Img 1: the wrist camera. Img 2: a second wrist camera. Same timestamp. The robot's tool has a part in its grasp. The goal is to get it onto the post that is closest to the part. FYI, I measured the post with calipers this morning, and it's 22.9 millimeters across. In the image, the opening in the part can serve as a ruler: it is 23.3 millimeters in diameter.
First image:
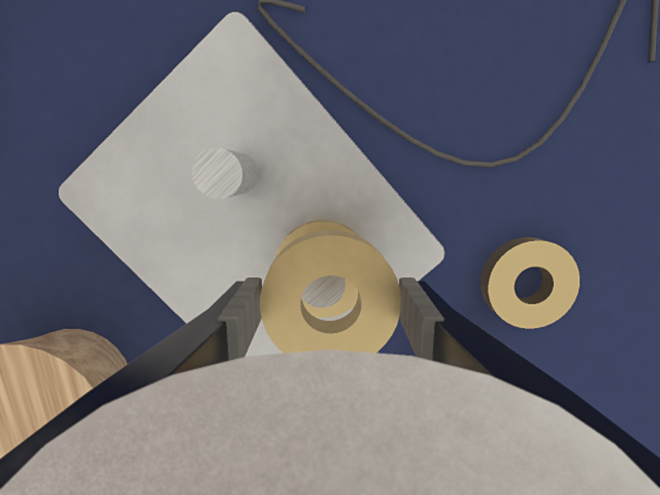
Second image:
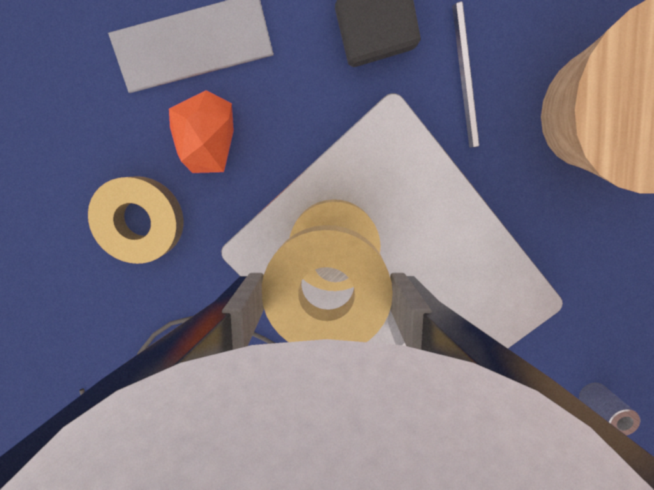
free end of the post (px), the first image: x=321, y=285
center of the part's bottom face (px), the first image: x=329, y=294
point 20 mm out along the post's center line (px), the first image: x=320, y=298
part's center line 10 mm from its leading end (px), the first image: x=330, y=302
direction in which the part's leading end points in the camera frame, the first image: [-0.04, -0.21, 0.98]
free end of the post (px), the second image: x=335, y=261
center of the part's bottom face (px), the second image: x=327, y=284
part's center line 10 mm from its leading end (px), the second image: x=326, y=292
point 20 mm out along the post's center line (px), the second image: x=336, y=273
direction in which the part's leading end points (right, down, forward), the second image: [0.04, -0.21, 0.98]
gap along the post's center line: 0.0253 m
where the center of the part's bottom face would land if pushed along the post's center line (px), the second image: x=327, y=267
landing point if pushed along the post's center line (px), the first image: x=329, y=278

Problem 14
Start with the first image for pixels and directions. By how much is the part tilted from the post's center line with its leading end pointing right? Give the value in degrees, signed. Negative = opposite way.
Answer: -3

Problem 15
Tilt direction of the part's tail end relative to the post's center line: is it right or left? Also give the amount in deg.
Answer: 3° right

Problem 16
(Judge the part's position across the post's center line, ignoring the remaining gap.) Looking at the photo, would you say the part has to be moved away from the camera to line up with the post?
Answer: Yes

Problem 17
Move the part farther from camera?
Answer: Yes
